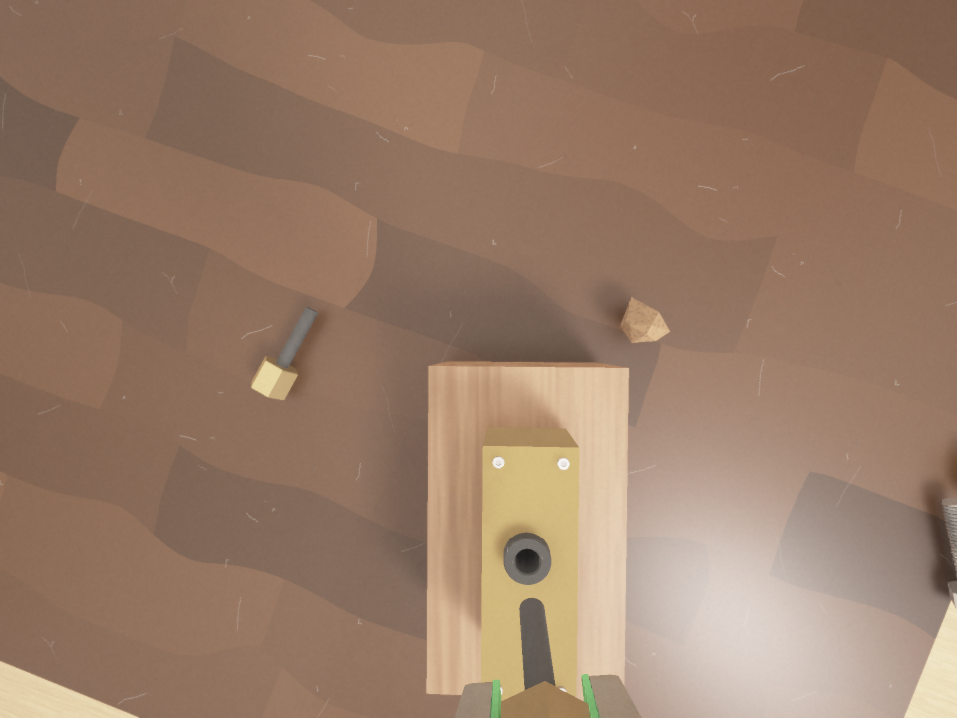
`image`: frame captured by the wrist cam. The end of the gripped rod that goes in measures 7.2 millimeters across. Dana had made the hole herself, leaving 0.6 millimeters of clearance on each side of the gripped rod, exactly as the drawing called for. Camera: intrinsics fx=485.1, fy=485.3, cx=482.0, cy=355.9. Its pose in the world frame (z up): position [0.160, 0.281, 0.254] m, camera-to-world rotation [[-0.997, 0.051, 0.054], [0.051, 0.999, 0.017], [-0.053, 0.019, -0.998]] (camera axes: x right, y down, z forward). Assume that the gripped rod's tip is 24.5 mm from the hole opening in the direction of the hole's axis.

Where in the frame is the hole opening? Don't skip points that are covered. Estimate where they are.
(527, 562)
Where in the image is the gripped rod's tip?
(532, 609)
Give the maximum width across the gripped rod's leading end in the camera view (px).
25 px
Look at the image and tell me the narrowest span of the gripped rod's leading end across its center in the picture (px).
22 px
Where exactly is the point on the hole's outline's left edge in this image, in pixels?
(515, 563)
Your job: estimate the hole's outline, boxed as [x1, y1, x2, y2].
[515, 549, 540, 574]
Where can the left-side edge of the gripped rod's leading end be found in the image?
(519, 610)
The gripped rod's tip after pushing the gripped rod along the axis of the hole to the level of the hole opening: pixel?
(528, 570)
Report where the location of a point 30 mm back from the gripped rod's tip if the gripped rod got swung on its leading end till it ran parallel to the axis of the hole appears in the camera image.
(538, 681)
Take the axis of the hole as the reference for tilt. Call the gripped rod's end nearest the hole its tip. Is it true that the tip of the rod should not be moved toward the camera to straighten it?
Yes
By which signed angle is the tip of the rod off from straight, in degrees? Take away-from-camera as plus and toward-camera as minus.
-9°
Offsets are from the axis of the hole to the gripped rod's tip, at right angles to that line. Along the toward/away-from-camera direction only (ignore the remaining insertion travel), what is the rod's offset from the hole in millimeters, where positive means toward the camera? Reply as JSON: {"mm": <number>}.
{"mm": -2.7}
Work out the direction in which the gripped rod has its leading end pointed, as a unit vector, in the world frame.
[0.01, -0.15, -0.99]
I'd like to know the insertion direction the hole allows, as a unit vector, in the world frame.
[0.00, 0.00, -1.00]
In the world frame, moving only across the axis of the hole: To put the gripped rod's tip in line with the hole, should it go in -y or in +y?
-y
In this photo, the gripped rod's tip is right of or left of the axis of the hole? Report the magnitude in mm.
0.0 mm
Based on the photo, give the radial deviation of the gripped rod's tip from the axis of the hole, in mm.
2.7 mm
